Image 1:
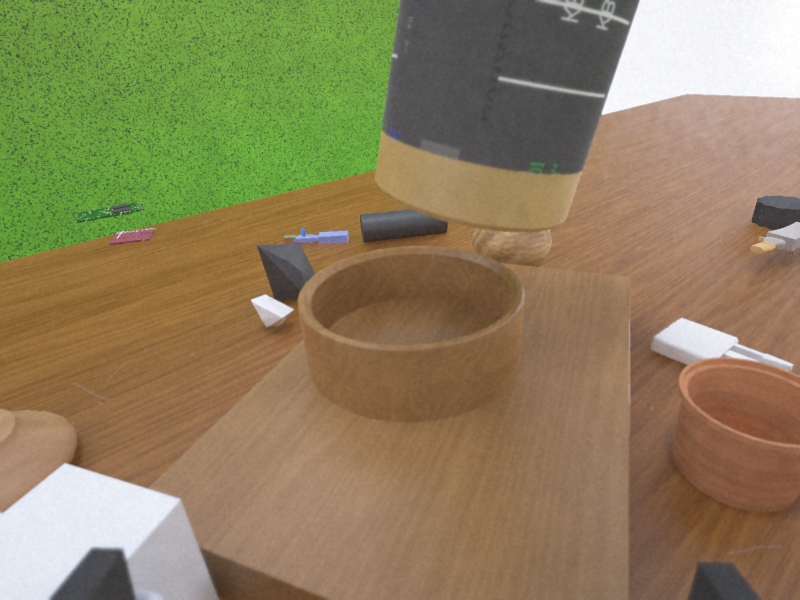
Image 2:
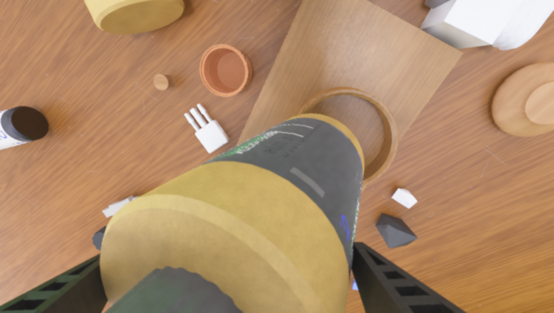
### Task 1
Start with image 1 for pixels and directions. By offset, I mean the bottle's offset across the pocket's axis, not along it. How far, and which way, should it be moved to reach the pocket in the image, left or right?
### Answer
20.3 mm left

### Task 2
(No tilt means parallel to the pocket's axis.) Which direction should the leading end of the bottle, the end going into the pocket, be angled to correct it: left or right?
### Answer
right

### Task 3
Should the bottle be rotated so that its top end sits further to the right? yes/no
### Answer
no

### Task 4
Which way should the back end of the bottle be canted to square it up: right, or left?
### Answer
It should be canted left.

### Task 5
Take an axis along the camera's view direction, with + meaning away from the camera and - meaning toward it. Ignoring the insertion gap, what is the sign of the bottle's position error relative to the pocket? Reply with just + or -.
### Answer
+

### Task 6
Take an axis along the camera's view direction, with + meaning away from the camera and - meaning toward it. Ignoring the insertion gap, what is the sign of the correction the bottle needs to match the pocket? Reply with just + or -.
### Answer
-

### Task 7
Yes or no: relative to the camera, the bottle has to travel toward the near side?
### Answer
Yes
